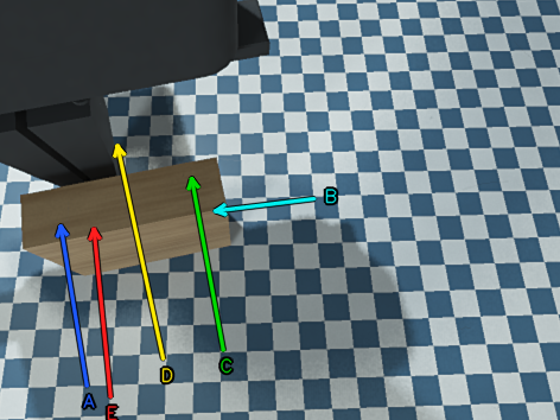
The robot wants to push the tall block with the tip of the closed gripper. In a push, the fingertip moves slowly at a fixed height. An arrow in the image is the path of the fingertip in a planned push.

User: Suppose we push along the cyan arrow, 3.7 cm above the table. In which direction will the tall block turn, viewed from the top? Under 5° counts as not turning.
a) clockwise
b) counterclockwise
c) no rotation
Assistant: c
